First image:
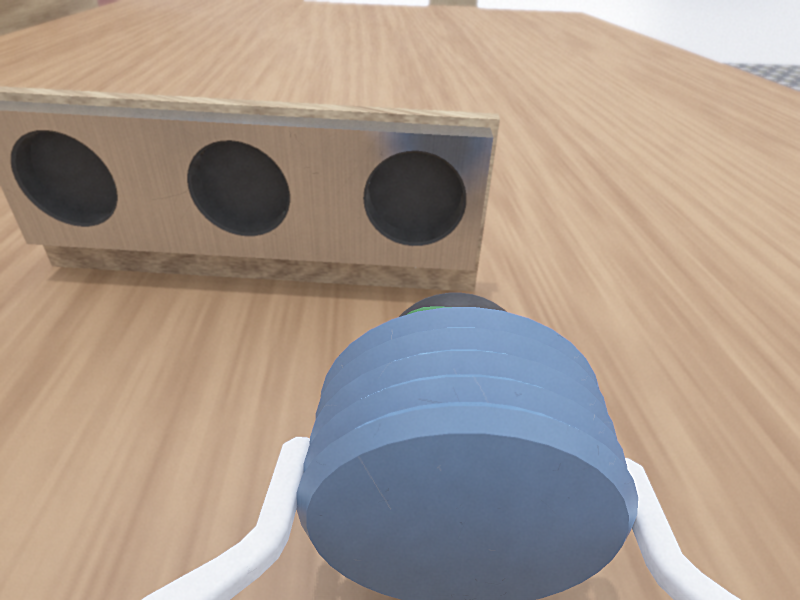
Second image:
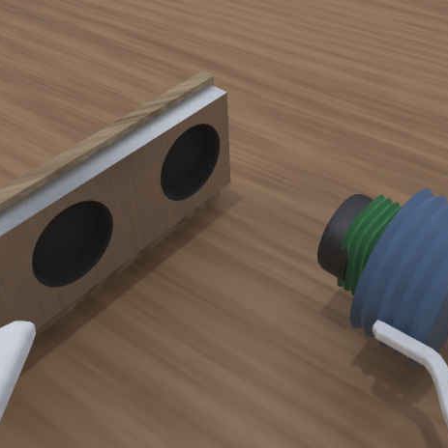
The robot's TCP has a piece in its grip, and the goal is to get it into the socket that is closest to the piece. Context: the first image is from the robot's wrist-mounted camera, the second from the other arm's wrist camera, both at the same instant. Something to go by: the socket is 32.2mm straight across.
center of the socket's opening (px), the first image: (414, 201)
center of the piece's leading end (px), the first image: (453, 344)
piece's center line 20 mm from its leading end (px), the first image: (457, 410)
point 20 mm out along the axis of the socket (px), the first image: (412, 230)
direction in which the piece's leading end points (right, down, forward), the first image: [0.05, -0.59, 0.81]
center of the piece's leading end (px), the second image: (340, 230)
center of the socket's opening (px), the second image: (191, 162)
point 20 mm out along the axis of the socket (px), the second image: (228, 183)
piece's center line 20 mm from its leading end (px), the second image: (389, 257)
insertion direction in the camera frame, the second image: [-0.75, -0.40, 0.53]
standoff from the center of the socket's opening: 0.0646 m
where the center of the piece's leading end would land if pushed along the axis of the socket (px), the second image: (211, 159)
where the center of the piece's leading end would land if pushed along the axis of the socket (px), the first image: (447, 217)

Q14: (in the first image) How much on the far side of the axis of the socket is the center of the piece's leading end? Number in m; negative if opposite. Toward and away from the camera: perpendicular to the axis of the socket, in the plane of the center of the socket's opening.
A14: 0.0059

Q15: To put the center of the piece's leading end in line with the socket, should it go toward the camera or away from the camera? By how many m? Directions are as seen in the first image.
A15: toward, 0.0059 m

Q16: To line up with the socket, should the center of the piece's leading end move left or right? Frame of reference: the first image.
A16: left

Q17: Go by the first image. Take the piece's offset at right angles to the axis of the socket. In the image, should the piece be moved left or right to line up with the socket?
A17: Left

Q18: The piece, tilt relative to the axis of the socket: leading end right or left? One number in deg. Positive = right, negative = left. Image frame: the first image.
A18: 0
